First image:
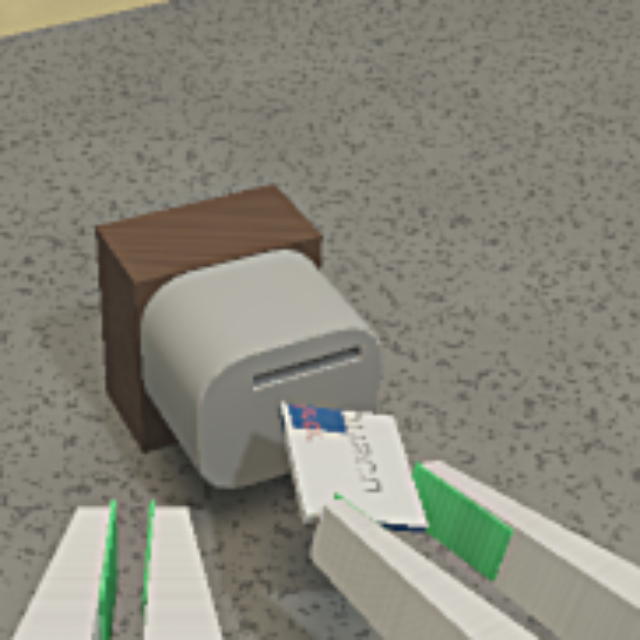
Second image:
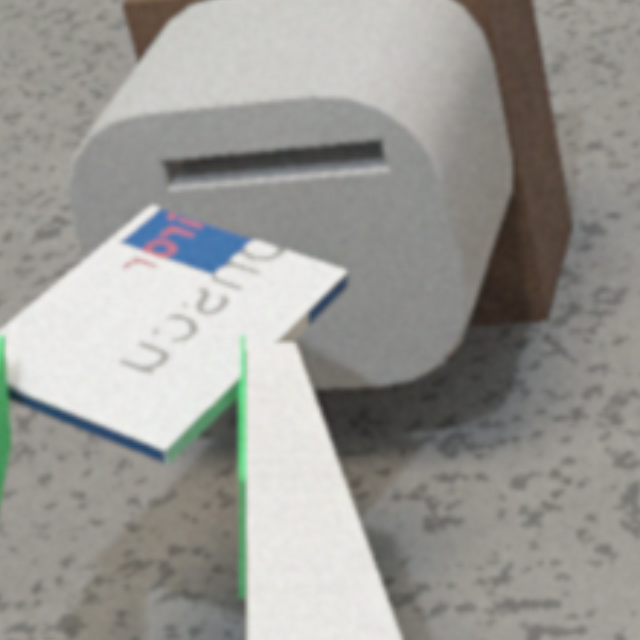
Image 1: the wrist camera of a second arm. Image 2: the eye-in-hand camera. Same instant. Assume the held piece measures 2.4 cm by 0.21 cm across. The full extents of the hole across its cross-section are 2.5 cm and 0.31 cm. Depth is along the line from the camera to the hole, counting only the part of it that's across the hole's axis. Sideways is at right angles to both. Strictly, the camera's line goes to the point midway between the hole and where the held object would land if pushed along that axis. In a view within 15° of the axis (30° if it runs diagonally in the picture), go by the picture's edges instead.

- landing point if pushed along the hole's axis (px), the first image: [308, 377]
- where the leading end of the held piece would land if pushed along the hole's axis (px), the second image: [278, 187]

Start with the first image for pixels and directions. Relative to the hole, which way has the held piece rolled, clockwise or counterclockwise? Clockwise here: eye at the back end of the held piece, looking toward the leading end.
clockwise
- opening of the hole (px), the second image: [272, 165]
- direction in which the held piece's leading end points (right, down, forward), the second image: [0.55, -0.50, 0.67]
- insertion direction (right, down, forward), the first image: [-0.41, -0.62, 0.67]
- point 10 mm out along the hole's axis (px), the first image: [330, 395]

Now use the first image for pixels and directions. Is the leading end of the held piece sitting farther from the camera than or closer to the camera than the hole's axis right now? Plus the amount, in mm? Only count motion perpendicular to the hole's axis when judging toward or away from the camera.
2.4 mm farther

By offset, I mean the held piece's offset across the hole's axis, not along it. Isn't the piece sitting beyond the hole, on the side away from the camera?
Yes
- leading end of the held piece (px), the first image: [336, 413]
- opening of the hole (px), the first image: [308, 367]
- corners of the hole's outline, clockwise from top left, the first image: [254, 377], [361, 346], [360, 358], [254, 388]
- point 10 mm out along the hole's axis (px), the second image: [247, 210]

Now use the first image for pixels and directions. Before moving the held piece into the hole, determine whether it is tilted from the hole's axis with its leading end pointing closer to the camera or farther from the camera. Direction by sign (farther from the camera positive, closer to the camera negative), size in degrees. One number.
10

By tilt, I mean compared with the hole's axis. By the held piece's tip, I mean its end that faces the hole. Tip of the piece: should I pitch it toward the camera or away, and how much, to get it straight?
Toward, 10°
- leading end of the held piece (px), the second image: [247, 245]
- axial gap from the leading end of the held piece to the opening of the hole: 12.6 mm

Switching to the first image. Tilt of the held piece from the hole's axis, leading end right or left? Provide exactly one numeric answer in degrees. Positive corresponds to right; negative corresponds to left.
15

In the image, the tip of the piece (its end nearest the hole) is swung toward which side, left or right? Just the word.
right
